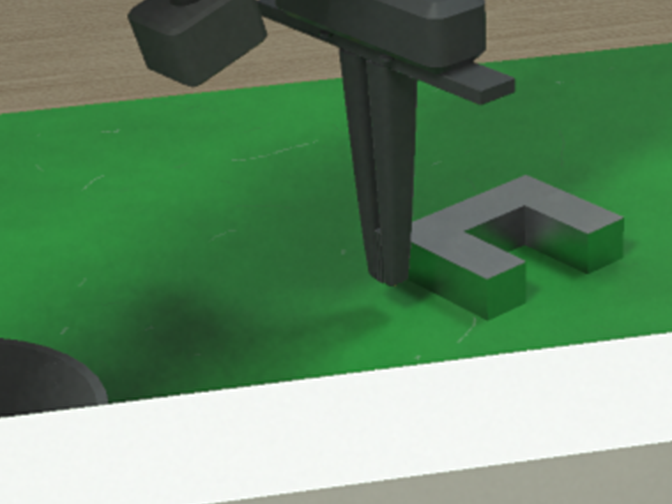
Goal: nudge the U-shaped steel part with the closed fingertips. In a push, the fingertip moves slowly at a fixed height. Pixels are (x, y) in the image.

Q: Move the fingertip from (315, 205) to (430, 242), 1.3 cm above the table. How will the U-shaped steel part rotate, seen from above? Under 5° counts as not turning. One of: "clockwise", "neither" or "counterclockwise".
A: counterclockwise
